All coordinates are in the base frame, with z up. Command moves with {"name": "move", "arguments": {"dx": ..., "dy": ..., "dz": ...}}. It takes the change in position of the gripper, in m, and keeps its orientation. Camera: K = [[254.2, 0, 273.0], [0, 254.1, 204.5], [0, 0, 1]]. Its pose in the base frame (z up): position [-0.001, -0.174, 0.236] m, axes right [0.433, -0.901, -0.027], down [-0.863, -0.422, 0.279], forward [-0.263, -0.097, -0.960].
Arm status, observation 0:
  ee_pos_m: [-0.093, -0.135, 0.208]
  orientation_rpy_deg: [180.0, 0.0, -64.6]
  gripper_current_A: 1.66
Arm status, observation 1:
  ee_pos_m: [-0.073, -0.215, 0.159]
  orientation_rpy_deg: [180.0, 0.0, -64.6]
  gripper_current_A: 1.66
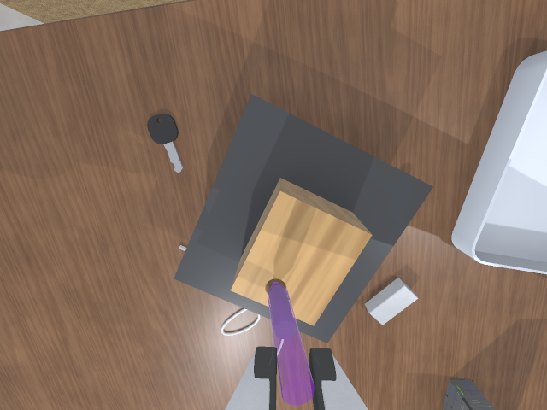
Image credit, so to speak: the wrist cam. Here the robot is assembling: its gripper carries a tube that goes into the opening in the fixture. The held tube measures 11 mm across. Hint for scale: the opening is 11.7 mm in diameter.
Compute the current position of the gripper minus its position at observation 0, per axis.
[0.020, -0.080, -0.049]
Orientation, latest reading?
[180.0, 0.0, -64.6]
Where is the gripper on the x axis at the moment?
-0.073 m
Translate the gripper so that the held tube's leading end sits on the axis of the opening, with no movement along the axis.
{"name": "move", "arguments": {"dx": -0.003, "dy": -0.001, "dz": 0.000}}
